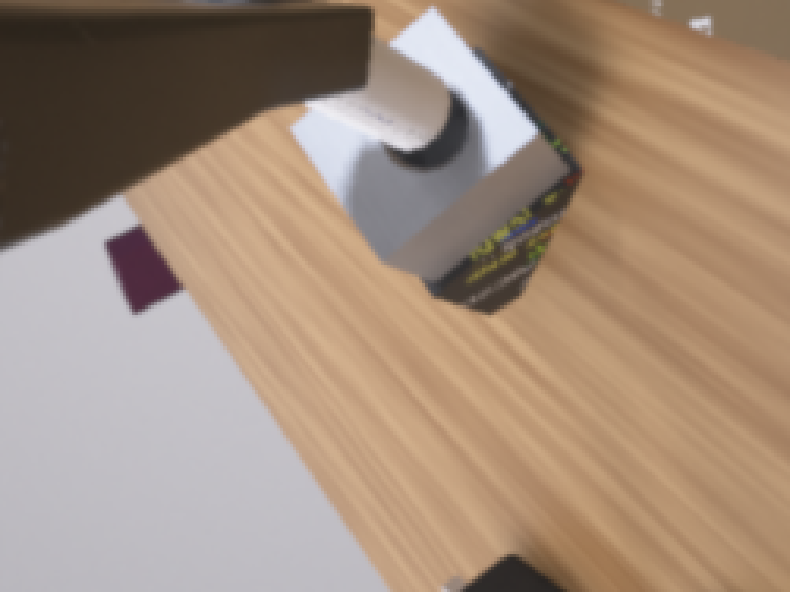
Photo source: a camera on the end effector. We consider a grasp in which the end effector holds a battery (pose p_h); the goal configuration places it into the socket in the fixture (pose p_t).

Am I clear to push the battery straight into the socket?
Not yet. Tilt the battery's rear end 14° to the right and 3° toward the bottom of the picture, pivoting on its tip. Shift the battery 0.9 mm to the left. Then slide it straight in.
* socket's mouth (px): (424, 123)
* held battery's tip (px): (414, 108)
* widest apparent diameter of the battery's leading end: 84 px
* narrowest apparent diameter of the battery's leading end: 67 px
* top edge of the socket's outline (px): (423, 82)
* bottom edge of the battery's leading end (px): (414, 149)
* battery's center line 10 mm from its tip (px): (381, 91)
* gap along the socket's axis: 8.1 mm
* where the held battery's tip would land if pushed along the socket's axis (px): (429, 121)
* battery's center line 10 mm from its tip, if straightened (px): (394, 92)
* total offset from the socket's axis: 0.9 mm
